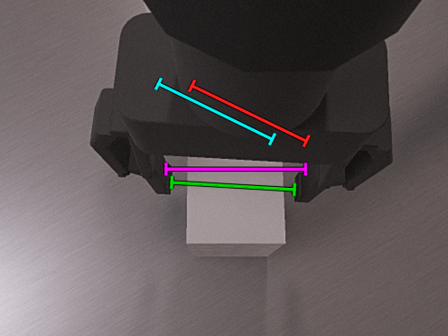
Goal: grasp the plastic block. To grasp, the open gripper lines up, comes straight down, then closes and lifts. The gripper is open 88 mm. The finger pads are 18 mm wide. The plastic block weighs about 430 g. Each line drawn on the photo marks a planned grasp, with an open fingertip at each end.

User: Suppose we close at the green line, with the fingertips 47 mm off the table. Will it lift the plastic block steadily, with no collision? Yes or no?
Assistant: Yes
